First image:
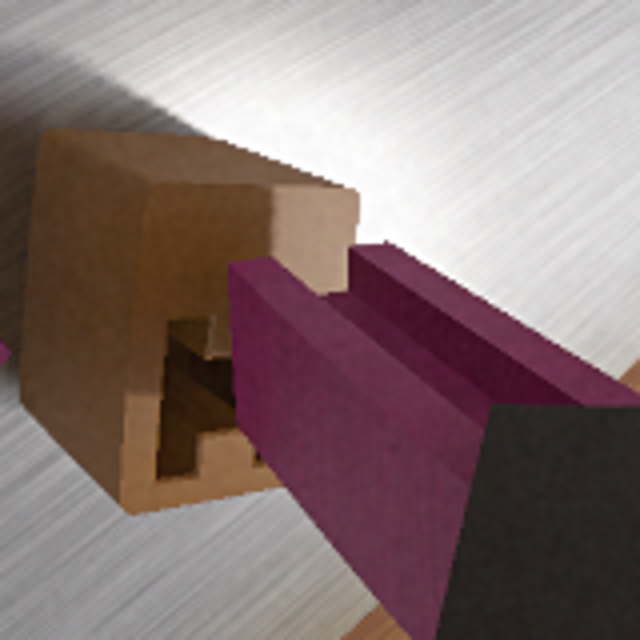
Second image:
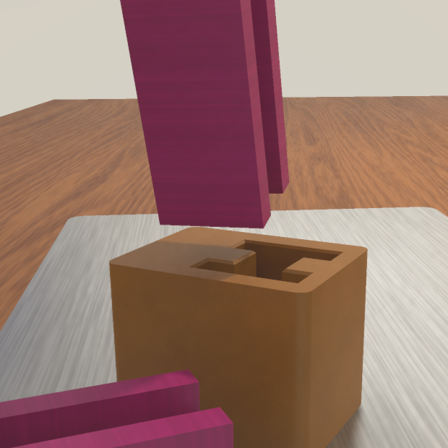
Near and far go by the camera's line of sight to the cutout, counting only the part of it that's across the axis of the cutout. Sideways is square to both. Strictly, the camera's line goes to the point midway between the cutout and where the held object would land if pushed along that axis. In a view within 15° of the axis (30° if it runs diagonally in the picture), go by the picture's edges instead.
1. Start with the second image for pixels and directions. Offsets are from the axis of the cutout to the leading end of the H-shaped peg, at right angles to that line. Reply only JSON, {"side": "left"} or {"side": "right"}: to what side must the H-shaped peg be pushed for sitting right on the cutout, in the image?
{"side": "right"}
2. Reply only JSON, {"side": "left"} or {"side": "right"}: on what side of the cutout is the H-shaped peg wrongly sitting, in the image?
{"side": "left"}
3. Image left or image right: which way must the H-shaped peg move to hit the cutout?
Image right
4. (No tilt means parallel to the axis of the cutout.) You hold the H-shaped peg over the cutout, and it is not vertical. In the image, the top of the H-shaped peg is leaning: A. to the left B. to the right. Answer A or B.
A
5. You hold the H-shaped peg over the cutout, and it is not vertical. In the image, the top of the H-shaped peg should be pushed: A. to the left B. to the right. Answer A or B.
B
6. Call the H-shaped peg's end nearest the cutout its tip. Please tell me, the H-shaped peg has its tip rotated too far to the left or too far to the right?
Too far to the right.
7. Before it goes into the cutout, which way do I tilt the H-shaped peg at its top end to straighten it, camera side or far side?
Far side
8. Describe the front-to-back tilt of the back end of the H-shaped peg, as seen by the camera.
Leaning toward the camera
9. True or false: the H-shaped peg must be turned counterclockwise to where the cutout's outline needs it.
False
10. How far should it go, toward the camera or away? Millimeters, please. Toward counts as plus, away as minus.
+15.6 mm
